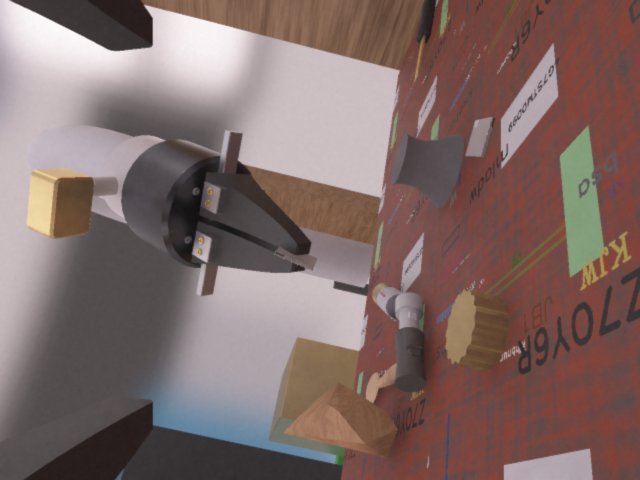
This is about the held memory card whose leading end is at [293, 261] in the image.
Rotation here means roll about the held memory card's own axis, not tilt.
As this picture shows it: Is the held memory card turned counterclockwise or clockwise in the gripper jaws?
clockwise
